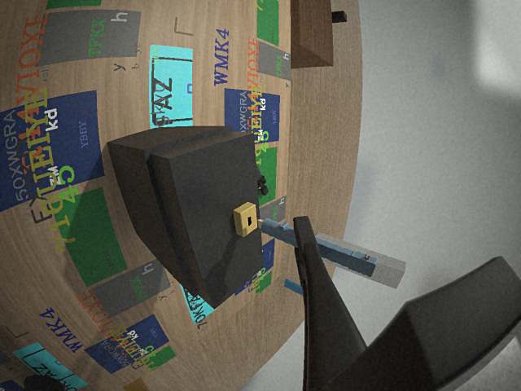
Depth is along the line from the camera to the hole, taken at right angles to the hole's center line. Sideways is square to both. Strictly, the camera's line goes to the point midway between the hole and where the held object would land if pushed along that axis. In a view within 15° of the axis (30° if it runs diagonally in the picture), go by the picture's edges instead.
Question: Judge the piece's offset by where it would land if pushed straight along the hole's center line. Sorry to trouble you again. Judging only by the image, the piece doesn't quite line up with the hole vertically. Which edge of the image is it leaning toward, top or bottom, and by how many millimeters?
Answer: Top, 1.1 mm

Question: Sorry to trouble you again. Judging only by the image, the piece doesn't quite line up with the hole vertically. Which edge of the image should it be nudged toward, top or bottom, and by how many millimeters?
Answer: Bottom, 1.1 mm
